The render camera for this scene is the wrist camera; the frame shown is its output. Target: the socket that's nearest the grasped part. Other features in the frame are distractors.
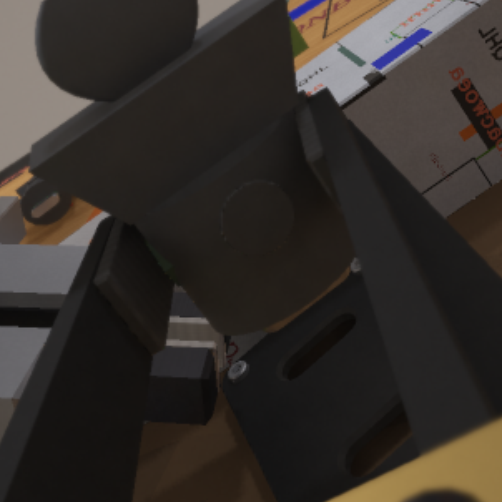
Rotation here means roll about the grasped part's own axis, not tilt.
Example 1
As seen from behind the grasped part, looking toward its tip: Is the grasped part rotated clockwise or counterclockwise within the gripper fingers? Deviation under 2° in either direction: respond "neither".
counterclockwise

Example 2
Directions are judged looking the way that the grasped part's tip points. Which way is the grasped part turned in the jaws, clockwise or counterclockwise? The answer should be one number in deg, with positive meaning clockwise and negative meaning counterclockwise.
-17

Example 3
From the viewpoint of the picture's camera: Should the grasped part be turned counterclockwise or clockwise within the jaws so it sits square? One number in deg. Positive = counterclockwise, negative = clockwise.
-17

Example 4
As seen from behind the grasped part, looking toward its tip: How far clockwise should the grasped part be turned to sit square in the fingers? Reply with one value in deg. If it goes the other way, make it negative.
17
